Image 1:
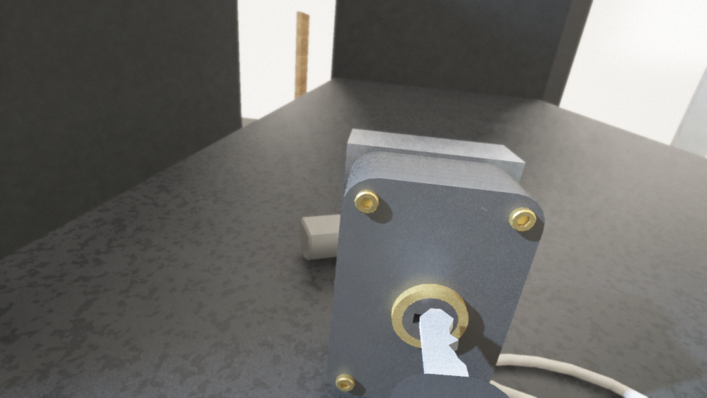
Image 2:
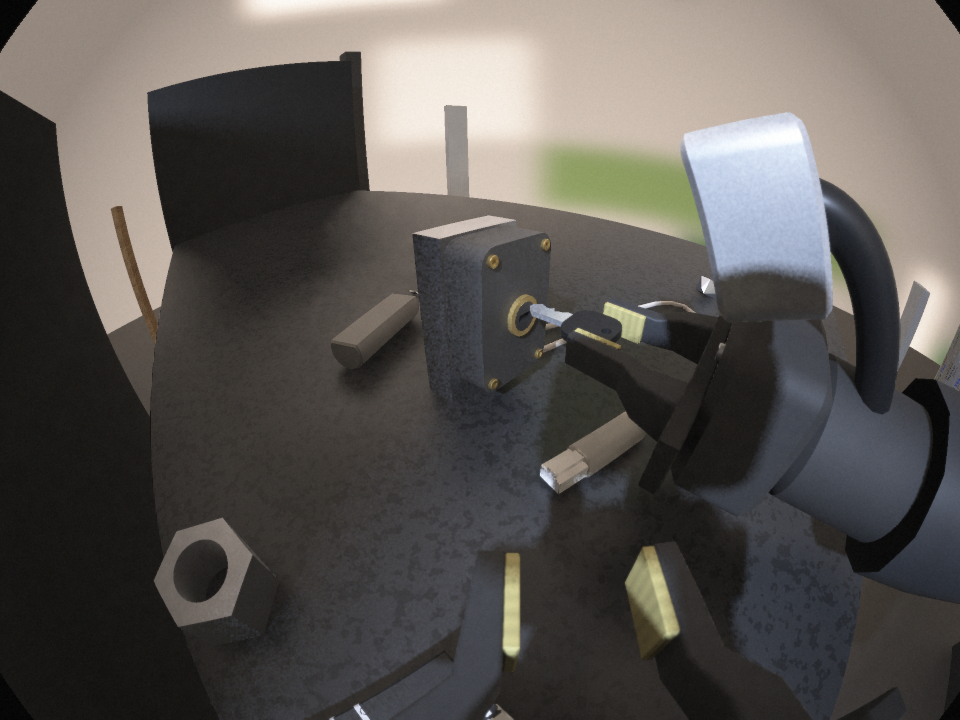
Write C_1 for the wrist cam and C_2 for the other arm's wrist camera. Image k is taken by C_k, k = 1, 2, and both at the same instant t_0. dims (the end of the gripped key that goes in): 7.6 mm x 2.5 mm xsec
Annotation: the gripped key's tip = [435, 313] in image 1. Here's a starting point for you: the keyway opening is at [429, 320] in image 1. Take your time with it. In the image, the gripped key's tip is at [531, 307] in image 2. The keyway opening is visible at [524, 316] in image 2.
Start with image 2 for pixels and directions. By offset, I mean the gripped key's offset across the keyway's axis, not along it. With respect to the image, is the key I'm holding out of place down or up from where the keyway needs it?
up
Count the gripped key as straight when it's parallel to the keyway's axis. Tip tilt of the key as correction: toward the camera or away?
As correction, the tip should be tilted 2.4° toward the camera.
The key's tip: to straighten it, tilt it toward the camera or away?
Toward, by 2.4°.
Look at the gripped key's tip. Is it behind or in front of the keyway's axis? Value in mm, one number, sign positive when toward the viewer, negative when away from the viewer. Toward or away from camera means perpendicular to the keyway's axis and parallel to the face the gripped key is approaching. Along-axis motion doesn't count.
3
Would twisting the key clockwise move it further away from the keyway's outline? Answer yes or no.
No
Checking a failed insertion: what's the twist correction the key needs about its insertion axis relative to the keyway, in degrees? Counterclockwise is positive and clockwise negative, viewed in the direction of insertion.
-5.5°
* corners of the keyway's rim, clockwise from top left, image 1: [414, 313], [447, 317], [445, 327], [412, 323]
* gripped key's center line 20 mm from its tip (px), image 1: [448, 388]
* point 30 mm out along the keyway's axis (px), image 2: [584, 340]
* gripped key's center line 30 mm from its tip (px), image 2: [593, 330]
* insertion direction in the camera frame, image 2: [-0.73, -0.38, 0.57]
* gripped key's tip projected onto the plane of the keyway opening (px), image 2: [525, 305]
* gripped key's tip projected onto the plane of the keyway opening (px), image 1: [433, 302]
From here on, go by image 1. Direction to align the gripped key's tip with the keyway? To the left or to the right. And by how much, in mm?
left, 2 mm
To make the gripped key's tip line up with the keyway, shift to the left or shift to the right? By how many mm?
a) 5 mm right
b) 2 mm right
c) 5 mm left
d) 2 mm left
d
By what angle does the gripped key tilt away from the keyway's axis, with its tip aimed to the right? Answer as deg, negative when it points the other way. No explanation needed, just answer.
1.1
